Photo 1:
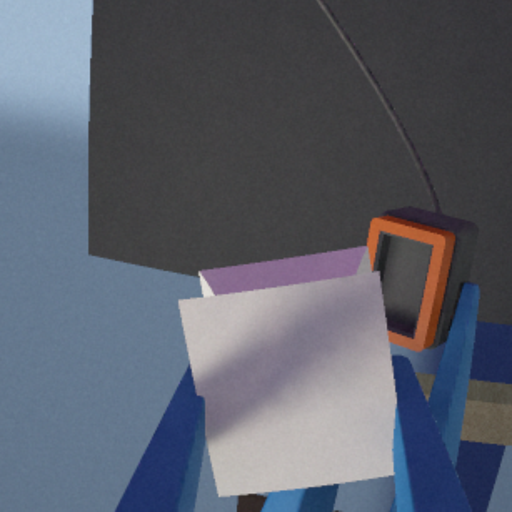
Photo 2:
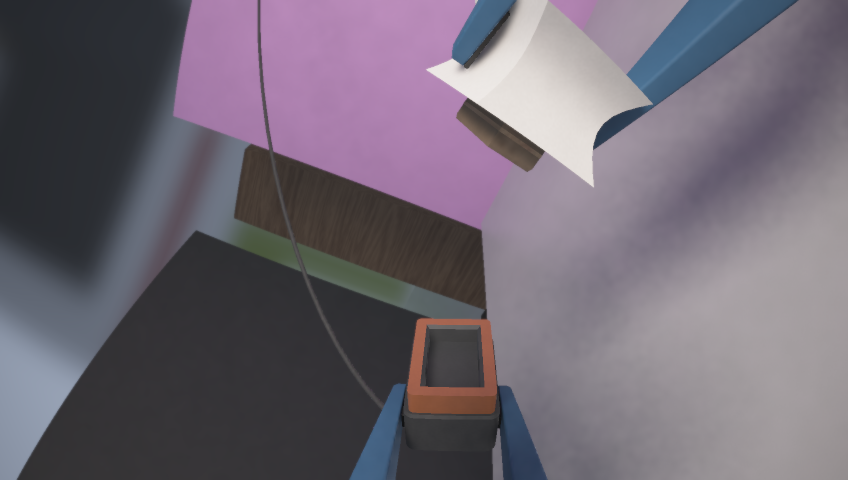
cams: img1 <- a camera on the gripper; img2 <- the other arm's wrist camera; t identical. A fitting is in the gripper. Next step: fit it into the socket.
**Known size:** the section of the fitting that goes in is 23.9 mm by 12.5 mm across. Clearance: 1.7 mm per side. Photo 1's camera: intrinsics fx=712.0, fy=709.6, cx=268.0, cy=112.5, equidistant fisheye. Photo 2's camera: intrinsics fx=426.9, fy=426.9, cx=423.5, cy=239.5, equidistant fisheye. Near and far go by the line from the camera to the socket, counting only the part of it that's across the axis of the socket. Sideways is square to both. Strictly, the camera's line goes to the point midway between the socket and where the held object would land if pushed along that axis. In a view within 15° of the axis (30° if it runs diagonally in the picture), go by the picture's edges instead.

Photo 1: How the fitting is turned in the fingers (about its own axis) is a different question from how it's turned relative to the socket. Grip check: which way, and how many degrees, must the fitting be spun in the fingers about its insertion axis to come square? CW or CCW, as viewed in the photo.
CW 10°

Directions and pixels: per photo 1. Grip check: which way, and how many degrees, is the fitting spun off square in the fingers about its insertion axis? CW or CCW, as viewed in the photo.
CCW 10°

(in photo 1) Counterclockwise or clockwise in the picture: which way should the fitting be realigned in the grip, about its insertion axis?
clockwise

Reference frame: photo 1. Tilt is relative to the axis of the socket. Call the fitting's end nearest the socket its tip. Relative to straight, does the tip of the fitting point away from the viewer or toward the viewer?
away

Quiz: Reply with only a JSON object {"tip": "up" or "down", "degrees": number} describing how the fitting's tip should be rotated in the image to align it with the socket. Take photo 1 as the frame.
{"tip": "down", "degrees": 16}

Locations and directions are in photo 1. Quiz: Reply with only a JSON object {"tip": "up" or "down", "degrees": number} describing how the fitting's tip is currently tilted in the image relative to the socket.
{"tip": "up", "degrees": 16}

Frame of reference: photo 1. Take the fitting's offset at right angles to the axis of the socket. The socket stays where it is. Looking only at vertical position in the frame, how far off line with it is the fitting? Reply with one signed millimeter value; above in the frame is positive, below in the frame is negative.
-4 mm

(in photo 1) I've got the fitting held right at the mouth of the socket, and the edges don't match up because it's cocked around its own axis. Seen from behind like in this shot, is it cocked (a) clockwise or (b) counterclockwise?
b

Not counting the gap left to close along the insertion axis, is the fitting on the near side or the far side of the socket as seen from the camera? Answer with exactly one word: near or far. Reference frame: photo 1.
near

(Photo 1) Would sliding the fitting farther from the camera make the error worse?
No

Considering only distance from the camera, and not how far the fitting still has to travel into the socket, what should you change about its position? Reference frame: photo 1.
Move it farther from the camera
